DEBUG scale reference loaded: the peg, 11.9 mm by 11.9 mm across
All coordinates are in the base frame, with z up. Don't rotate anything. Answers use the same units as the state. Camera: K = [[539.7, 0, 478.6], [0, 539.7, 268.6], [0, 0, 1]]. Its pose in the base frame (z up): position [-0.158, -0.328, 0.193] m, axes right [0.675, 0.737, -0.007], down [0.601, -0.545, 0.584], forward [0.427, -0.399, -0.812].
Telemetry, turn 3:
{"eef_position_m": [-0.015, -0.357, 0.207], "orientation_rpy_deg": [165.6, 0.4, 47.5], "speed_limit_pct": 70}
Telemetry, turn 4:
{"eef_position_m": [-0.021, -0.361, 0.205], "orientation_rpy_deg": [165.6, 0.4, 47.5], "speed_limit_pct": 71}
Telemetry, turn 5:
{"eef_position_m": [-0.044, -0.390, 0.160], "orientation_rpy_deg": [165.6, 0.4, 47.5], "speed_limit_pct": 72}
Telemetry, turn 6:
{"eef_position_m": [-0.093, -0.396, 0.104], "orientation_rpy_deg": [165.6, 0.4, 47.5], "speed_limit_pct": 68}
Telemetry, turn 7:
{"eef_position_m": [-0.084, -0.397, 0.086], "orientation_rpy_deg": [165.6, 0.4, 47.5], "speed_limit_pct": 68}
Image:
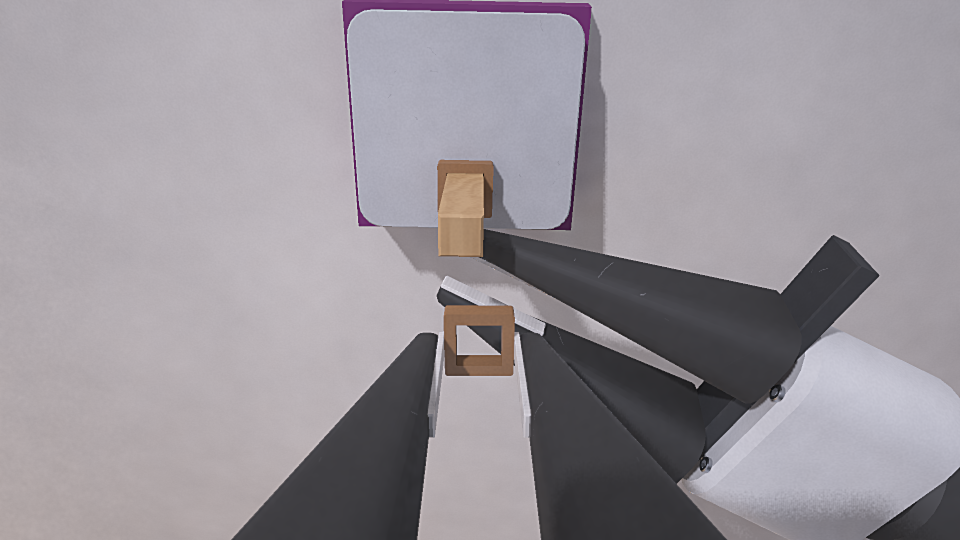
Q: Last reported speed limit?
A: 68%
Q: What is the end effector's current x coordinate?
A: -0.084
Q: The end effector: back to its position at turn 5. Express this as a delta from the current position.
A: [0.040, 0.007, 0.074]
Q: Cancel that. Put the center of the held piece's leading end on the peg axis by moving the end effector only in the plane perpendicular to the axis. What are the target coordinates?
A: [-0.107, -0.382, 0.080]
